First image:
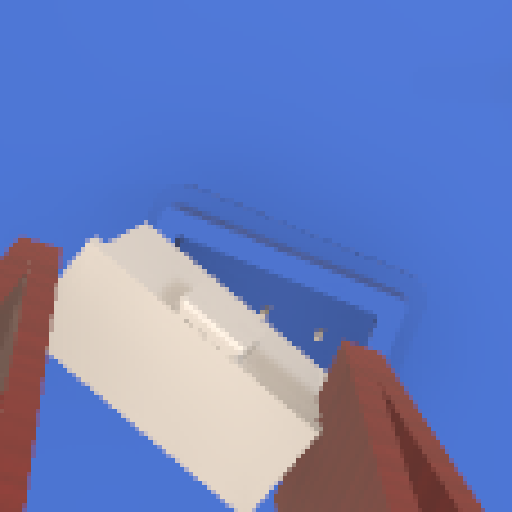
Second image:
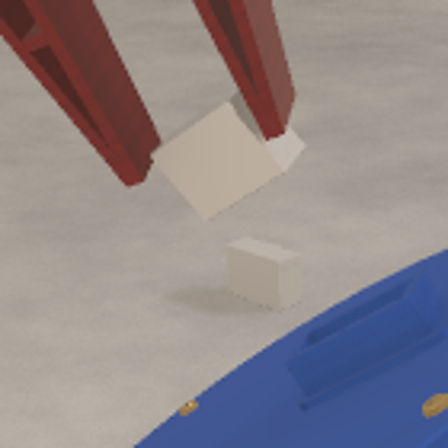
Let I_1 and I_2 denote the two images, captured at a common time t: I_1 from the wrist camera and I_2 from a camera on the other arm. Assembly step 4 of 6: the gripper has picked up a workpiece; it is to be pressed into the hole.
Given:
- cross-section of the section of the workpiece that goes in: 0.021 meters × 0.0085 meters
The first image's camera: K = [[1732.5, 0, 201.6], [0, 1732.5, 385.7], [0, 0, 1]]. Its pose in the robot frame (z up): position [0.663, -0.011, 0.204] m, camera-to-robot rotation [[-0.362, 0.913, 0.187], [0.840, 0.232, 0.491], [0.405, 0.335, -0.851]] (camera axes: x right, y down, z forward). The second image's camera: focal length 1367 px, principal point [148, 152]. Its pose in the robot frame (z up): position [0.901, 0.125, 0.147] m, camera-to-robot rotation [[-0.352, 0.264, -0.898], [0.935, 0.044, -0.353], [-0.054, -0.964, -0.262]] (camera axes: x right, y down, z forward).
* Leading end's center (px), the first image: [213, 340]
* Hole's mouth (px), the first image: [261, 316]
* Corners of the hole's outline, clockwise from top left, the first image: [177, 234], [379, 315], [344, 399], [145, 318]
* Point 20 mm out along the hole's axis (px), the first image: [241, 342]
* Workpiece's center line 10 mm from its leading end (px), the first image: [184, 365]
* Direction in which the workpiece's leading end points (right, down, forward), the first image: [0.23, -0.22, 0.95]
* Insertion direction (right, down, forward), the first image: [0.12, -0.15, 0.98]
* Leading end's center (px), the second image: [255, 185]
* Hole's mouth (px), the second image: [353, 315]
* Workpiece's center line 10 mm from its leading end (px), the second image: [218, 141]
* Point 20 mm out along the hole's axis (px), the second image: [288, 218]
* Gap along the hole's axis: 28 mm
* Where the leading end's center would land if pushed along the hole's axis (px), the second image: [345, 319]
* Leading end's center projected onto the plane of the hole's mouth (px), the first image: [245, 305]

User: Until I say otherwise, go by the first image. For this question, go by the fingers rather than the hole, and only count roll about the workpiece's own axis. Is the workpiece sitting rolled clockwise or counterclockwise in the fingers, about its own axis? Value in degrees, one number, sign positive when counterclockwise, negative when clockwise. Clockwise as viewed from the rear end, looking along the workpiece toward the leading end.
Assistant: -18.2

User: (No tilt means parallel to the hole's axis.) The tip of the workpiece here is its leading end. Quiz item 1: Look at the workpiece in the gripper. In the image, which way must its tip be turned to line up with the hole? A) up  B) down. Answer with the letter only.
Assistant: B

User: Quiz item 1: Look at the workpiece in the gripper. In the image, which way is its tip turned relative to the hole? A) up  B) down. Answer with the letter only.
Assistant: A

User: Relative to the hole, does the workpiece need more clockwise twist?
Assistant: No.

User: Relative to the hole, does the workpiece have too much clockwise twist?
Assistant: Yes.

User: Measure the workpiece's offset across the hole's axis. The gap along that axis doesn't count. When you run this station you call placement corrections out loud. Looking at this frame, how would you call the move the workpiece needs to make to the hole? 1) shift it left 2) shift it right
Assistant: 2

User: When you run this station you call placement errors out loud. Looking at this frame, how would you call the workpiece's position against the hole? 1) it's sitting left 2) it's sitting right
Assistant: 1

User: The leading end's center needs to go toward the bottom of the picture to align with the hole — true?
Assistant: Yes

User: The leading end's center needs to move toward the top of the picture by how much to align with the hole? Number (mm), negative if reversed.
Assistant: -1
